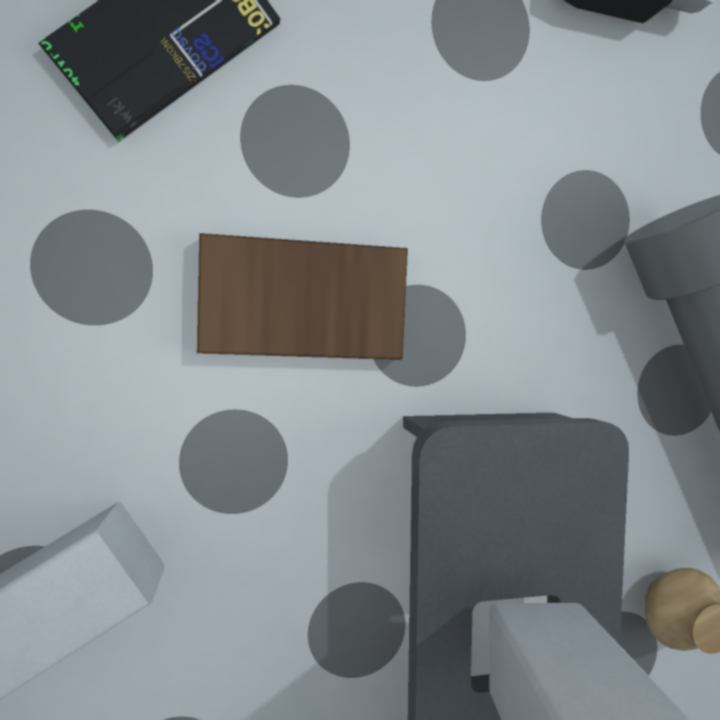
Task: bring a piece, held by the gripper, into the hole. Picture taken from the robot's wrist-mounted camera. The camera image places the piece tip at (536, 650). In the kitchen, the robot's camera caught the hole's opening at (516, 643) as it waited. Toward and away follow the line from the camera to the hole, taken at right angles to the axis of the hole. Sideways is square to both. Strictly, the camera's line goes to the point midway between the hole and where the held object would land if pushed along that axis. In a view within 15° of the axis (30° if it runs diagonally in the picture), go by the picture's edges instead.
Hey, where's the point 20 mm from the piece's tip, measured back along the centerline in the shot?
(576, 711)

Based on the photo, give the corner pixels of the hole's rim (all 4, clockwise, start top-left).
(472, 602), (561, 594), (557, 683), (470, 694)

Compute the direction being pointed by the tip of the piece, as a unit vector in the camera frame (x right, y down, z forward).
[0.00, 0.00, 1.00]

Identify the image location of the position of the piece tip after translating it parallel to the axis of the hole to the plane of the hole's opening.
(516, 627)

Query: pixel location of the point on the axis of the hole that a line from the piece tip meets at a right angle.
(536, 668)

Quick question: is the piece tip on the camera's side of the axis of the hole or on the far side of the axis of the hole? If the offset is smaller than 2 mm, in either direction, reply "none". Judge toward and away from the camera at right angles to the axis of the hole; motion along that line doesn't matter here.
Camera's side

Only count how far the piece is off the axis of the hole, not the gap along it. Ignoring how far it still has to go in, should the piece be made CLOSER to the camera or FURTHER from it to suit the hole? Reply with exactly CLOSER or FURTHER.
FURTHER

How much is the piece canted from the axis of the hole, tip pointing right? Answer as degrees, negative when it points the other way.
5

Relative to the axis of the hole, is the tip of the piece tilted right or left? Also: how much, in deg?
Right, 5 degrees

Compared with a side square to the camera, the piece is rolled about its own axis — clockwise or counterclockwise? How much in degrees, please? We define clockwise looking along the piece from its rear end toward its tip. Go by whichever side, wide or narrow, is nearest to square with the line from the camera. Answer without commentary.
Clockwise, 33 degrees

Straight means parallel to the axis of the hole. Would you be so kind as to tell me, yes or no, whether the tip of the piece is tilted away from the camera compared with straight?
Yes

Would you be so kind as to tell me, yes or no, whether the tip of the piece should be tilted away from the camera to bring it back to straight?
No

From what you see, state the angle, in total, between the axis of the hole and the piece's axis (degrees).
12 degrees
